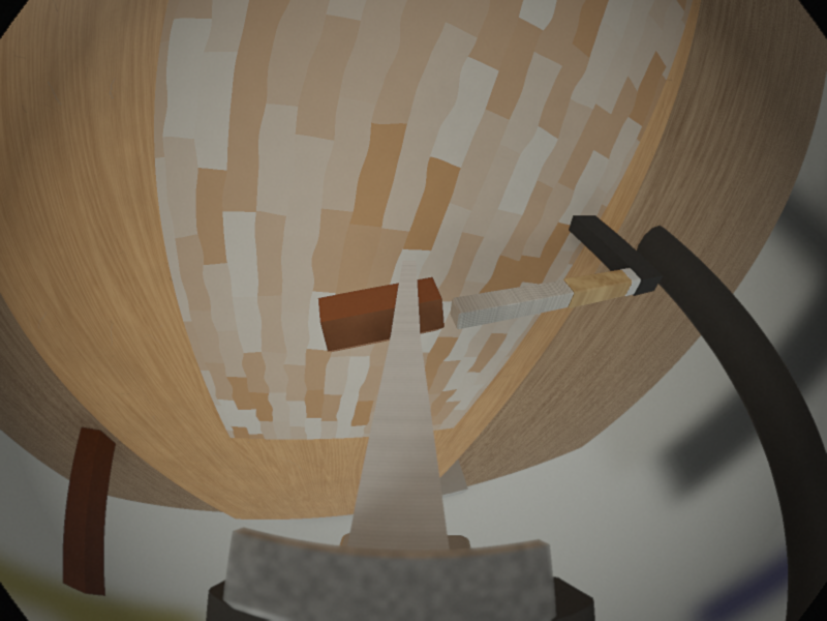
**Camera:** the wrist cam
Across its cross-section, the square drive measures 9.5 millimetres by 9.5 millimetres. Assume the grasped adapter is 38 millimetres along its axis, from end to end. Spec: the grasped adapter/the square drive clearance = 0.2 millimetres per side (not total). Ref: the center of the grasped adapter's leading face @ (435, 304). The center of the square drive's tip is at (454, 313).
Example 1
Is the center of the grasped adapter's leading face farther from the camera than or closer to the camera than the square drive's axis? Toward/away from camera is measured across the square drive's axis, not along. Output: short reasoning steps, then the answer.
Leading end at (435, 304), square drive at (454, 313)
Gap along the axis ≈ 11.1 mm
Pushed straight on, it lands at (466, 299)
Its miss has a component of 14.2 px closer to the camera
Scale that way ≈ 0.85 px/mm
Offset = 14.2 / 0.85 = 16.7 mm
Final answer: closer
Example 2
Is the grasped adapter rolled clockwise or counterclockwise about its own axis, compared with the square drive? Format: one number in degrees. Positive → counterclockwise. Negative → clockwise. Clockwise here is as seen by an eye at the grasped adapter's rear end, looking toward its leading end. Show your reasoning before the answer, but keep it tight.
Across its leading end, its midline runs from (433, 278) to (437, 328)
Matched to the square drive, that would run from (436, 283) to (434, 323)
So it's rolled about 23° counterclockwise
Final answer: +23
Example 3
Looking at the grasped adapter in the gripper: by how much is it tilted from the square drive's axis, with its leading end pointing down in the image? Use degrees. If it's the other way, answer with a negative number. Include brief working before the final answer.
Leading end at (435, 304)
30 mm back along its center line: (347, 321)
If it were straight, that would be at (346, 319)
The difference has a component of 2.4 px down in the image
At about 3.08 px/mm, that's 2.4 / 3.08 = 0.8 mm
Its rear end leans asin(0.8 / 30) = 2° that way, so its leading end points up in the image
Final answer: -2
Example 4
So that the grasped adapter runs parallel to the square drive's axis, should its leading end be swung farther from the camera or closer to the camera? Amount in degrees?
0°
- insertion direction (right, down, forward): [0.97, -0.16, 0.17]
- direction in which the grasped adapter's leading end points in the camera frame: [0.97, -0.19, 0.18]
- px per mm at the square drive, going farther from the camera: 0.7
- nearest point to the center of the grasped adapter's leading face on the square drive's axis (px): (427, 318)
